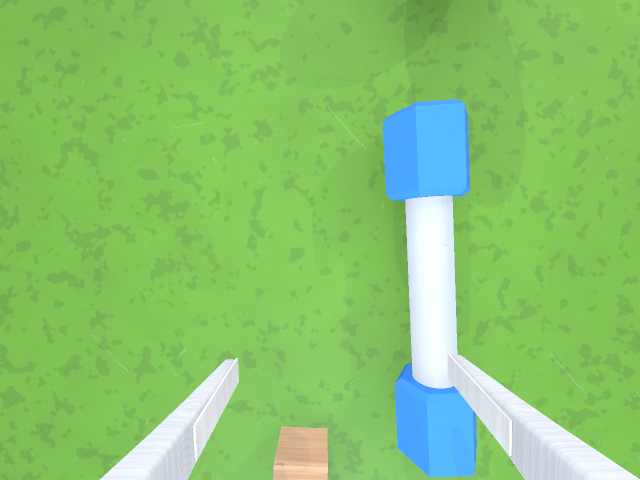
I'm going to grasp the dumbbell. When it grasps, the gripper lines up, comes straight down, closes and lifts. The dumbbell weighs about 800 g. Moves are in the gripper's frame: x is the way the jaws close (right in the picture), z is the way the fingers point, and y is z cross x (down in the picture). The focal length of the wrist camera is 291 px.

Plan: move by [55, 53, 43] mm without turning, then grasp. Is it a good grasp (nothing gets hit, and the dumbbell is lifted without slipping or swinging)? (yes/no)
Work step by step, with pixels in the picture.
Open fingertips: [358, 417] and [512, 415]
Their height above the table: 16 mm
Way in: clear.
The fingers overlap it by 23 mm from their tips.
Width at the pads: 45 mm
Once gripped, the pads press on it head-on.
Weight: about 800 g
Center of mass: [431, 288], 76 mm horizontally from the middle of where it's gripped
That's more twist than the pads can resist.
Answer: no
